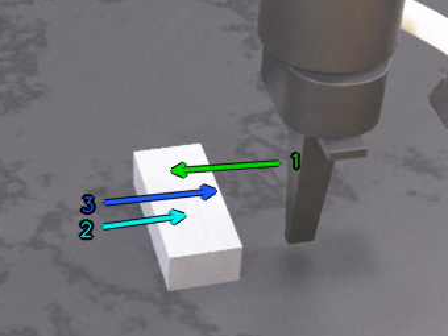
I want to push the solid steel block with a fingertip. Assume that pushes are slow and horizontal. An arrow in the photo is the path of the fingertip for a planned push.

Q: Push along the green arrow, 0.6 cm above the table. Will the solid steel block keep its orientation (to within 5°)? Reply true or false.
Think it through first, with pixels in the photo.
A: The push goes from (277, 163) to (173, 170).
In the photo, it goes mostly left.
The center of mass is at (184, 213). Projected to the push's height, it's at (184, 222).
The push's line passes above the center of mass.
Pushing left, above the center of mass, turns it counterclockwise.
Answer: false
